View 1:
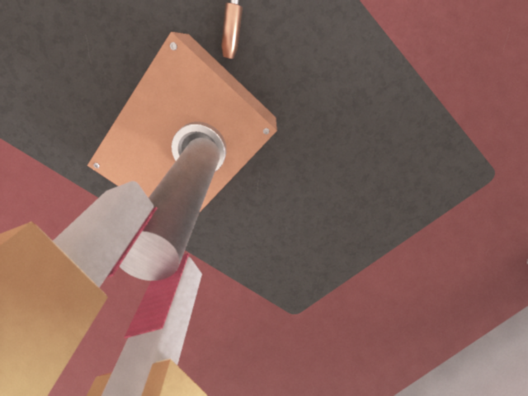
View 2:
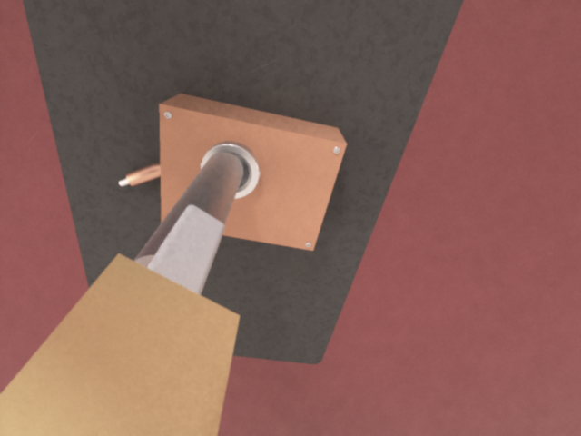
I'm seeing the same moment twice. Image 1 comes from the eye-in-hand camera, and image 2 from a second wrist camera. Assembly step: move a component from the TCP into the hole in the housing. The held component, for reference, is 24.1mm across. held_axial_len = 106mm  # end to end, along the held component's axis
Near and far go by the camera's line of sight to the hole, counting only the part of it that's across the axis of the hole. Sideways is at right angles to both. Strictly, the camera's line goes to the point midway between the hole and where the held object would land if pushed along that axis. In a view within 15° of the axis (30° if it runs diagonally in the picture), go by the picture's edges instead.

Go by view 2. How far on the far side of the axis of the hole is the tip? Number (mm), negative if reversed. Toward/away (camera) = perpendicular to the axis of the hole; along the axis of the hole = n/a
-2.6
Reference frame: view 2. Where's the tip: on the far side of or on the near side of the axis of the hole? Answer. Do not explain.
Near side
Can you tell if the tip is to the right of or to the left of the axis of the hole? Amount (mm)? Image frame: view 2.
Left, 3.8 mm
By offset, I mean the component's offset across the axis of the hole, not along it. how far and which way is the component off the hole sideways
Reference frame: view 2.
3.8 mm left
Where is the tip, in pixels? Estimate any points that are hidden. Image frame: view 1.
(203, 154)
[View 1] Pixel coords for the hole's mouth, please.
(198, 151)
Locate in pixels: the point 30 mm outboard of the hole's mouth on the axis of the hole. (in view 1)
(187, 167)
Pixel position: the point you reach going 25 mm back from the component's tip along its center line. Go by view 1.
(195, 168)
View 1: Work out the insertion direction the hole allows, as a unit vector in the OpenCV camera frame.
[0.02, -0.49, 0.87]
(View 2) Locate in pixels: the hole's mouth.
(229, 173)
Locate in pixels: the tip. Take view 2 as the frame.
(224, 170)
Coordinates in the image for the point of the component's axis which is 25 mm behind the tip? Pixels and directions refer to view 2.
(216, 185)
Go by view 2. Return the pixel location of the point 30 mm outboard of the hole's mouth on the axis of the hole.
(220, 193)
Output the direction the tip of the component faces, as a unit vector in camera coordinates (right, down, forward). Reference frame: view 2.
[0.00, -0.50, 0.87]
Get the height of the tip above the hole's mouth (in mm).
4.8 mm
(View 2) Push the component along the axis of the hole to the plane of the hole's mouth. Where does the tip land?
(226, 167)
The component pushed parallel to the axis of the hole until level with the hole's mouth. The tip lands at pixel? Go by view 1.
(204, 152)
